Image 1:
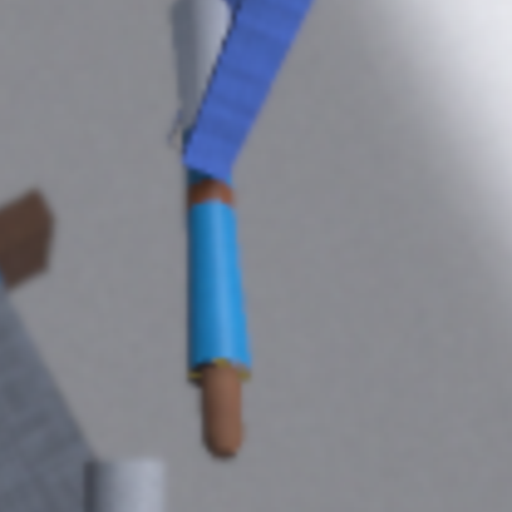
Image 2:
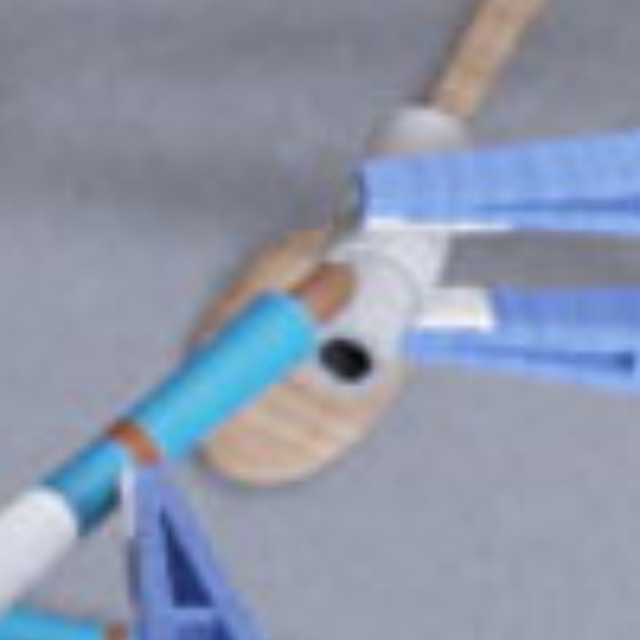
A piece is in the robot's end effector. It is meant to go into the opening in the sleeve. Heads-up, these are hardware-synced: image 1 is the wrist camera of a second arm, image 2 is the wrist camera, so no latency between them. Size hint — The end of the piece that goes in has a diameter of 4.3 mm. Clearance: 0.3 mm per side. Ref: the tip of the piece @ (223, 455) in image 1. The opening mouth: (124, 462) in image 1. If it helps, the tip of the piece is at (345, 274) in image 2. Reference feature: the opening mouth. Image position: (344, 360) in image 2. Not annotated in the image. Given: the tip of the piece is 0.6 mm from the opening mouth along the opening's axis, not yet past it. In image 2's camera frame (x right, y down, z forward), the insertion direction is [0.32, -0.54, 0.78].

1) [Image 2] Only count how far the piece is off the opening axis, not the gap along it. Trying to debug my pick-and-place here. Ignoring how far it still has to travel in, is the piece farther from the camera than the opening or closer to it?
Closer

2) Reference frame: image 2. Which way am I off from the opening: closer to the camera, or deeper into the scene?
Closer to the camera.

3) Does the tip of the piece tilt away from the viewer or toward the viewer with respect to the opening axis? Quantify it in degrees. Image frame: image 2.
Toward, 5 degrees

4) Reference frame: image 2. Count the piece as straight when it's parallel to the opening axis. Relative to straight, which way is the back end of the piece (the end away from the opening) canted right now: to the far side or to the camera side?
Far side

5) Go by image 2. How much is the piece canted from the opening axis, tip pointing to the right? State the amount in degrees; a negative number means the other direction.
21
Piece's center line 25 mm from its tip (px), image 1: (212, 248)
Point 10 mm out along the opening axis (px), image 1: (123, 364)
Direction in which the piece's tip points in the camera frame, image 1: [0.04, 0.86, -0.51]
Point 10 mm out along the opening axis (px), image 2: (319, 430)
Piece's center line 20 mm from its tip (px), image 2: (207, 389)
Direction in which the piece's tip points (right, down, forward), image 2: [0.65, -0.43, 0.63]
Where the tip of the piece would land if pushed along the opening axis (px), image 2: (347, 270)
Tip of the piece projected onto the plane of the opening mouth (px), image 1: (223, 461)

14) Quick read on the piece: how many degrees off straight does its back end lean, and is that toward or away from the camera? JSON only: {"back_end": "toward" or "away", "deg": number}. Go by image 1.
{"back_end": "away", "deg": 22}

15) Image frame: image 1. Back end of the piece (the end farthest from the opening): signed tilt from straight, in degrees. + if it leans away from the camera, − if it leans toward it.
22°

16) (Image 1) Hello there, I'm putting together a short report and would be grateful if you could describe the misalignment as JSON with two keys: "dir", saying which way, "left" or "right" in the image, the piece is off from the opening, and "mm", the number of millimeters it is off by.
{"dir": "right", "mm": 10.2}

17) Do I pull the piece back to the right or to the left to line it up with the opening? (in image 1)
left
